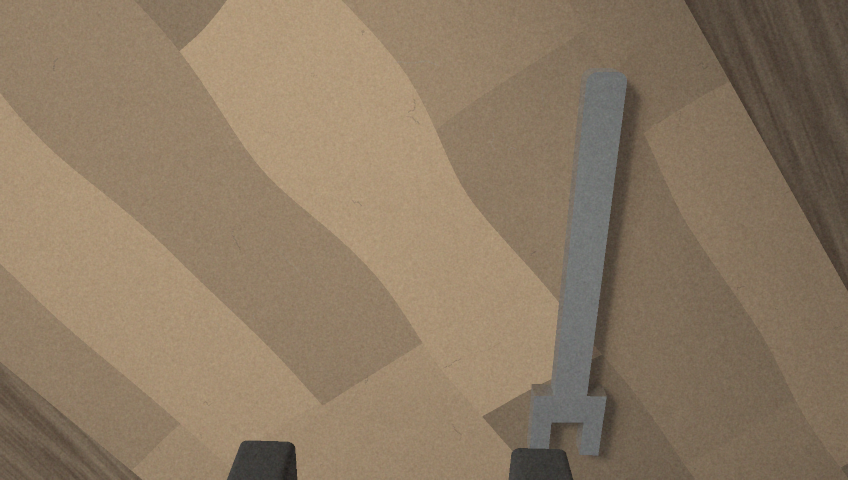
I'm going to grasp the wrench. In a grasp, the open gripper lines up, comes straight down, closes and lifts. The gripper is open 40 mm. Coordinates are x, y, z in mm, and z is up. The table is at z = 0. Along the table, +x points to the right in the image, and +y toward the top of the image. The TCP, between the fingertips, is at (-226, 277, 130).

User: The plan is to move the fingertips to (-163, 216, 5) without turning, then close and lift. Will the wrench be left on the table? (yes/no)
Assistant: no
